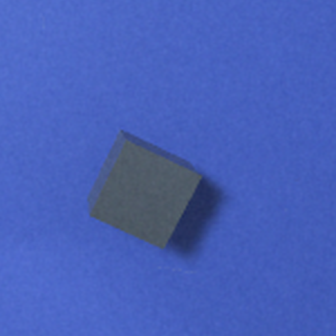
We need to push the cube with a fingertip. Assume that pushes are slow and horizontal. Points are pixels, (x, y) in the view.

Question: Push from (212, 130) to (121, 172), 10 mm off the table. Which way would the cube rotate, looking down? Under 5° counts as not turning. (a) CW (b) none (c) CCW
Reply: c
